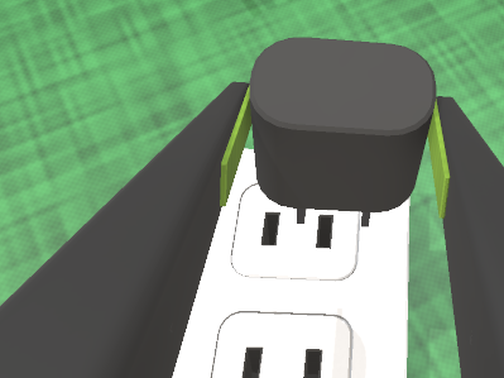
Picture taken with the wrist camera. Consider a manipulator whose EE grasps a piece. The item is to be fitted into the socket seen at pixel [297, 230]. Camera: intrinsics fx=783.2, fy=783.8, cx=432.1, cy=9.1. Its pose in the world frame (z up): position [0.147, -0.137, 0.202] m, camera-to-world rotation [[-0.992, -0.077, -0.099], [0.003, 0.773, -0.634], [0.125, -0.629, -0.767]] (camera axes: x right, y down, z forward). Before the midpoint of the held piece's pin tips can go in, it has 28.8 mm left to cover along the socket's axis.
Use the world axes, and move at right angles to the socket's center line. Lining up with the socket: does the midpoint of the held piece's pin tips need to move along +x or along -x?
+x

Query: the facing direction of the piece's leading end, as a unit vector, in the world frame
[0.01, 0.00, -1.00]

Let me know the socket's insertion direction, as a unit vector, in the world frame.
[0.00, 0.00, -1.00]

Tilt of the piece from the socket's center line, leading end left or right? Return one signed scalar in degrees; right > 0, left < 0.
0

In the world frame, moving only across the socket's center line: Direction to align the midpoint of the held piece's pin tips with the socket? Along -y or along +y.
-y

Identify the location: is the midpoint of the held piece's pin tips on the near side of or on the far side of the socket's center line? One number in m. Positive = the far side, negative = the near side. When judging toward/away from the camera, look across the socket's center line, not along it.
-0.0087

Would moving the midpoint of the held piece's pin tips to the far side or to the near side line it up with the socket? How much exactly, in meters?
0.0087 m to the far side

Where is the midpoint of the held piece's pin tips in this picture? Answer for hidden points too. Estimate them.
[334, 211]

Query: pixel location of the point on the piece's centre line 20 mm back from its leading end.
[337, 163]

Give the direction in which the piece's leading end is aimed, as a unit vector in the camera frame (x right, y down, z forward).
[-0.13, 0.63, 0.76]

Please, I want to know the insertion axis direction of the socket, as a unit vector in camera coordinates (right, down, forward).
[-0.13, 0.63, 0.77]

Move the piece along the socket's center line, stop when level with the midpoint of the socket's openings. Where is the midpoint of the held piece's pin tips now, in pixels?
[330, 265]
